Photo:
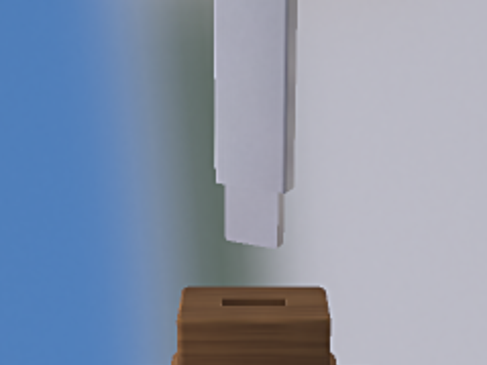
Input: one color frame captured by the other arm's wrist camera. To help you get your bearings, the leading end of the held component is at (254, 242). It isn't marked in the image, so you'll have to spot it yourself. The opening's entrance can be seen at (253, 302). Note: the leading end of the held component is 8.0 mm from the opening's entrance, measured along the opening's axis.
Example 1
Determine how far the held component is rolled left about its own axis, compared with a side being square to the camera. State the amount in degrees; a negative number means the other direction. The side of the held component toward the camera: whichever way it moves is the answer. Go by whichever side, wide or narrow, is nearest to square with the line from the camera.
26
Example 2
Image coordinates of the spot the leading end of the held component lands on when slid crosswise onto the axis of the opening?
(253, 242)
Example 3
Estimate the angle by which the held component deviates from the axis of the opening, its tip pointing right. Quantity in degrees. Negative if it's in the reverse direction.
0
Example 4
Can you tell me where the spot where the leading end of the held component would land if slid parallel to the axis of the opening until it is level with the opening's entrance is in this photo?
(254, 302)
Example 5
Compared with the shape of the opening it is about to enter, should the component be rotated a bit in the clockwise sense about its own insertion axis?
No
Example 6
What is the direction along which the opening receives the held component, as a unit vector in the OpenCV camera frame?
[0.00, 0.92, 0.38]
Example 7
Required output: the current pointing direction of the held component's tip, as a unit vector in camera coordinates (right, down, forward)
[0.00, 0.89, 0.45]
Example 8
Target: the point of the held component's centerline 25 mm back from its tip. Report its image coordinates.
(255, 41)
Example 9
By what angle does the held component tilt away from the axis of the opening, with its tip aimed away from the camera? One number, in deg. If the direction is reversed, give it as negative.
4
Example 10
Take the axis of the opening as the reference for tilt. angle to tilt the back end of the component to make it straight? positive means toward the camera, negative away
-4°
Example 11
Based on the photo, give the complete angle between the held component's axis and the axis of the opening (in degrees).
4°
